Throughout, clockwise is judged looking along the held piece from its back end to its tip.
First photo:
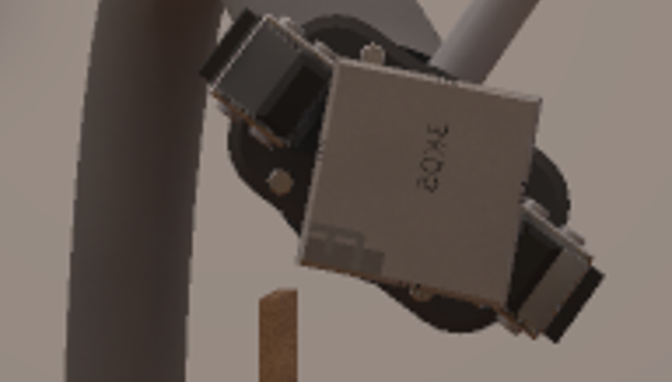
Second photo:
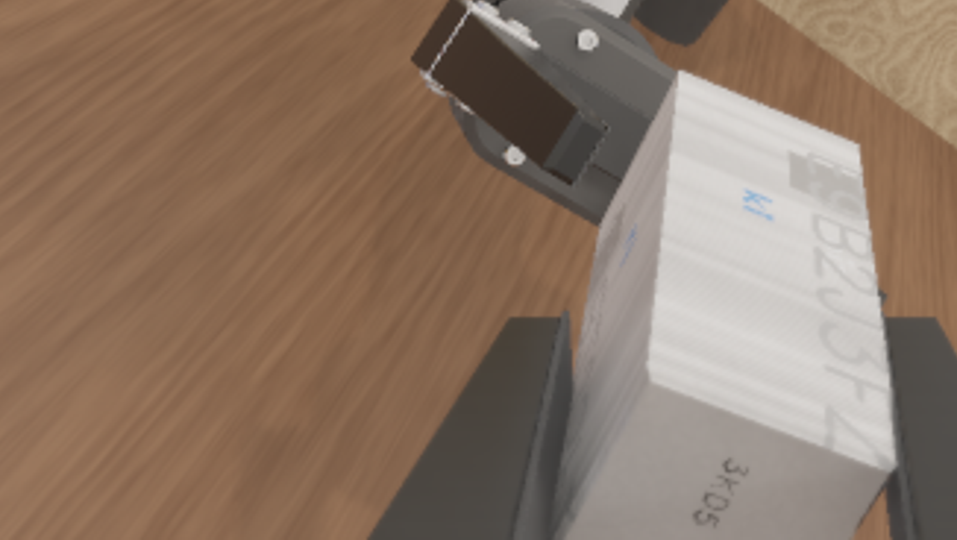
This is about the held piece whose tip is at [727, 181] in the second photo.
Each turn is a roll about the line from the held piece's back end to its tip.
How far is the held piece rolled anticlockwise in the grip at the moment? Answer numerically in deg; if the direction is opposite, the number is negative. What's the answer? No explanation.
-25
